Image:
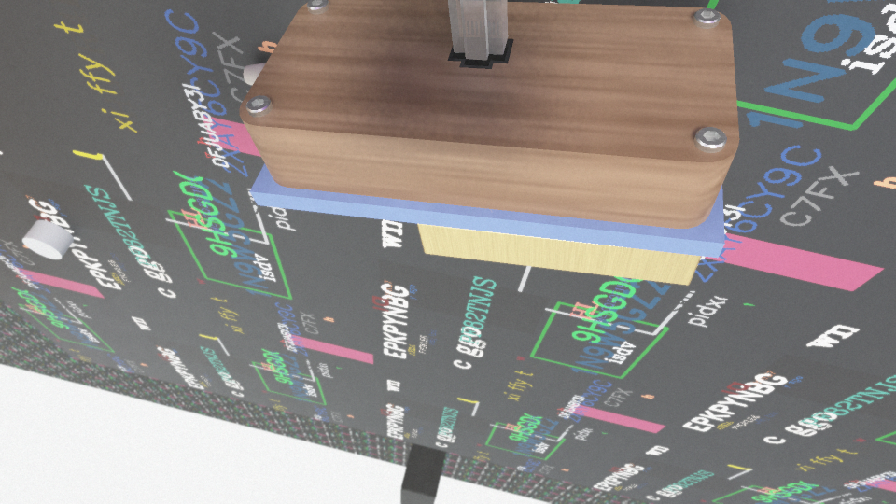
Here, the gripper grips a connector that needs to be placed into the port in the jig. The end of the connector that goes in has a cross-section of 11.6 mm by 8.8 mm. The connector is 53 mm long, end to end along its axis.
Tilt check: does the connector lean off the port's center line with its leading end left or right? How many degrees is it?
0°

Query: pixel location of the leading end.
x=481, y=45

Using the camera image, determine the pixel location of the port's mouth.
x=481, y=49

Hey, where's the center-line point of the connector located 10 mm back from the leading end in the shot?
x=478, y=5

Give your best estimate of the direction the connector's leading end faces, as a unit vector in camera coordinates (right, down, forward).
[0.11, 0.56, 0.82]

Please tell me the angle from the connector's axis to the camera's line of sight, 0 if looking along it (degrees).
55

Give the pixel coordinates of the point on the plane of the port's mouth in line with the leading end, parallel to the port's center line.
x=481, y=49

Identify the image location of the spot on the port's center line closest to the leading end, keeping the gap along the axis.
x=480, y=45

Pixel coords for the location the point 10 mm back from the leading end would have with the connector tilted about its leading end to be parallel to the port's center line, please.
x=478, y=5
